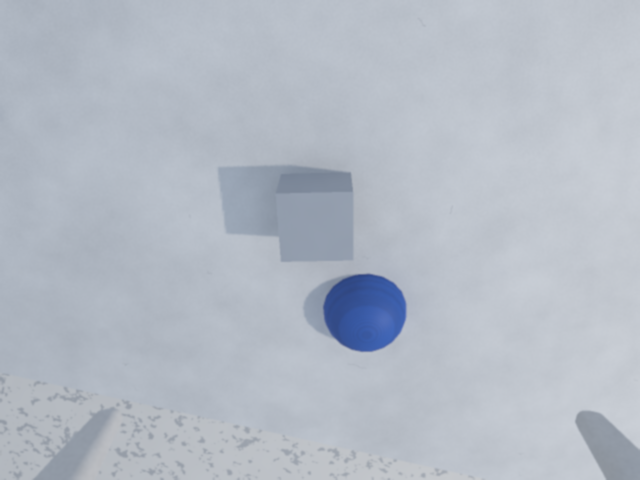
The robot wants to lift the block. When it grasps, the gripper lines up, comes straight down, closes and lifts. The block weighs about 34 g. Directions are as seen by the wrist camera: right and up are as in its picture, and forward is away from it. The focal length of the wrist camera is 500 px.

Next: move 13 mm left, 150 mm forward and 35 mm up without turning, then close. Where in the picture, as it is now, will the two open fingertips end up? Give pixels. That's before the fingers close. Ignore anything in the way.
(210, 246) and (401, 246)

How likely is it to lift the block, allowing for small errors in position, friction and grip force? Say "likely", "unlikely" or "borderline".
borderline

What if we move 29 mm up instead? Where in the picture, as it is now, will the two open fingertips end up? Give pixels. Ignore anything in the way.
(121, 282) and (575, 281)

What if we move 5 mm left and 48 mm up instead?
(100, 198) and (553, 196)

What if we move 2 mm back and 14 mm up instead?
(117, 352) and (579, 352)

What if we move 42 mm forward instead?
(176, 367) and (504, 368)
